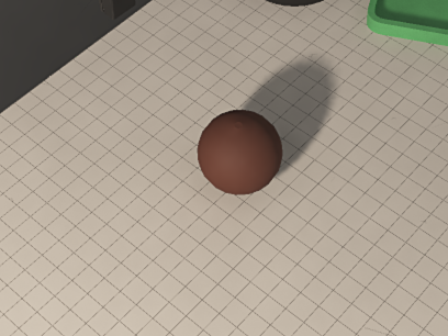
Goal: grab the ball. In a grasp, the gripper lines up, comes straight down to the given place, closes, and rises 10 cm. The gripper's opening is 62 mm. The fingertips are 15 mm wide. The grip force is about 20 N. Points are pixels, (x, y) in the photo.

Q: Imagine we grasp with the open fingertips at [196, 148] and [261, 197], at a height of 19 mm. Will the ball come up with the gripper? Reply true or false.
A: true
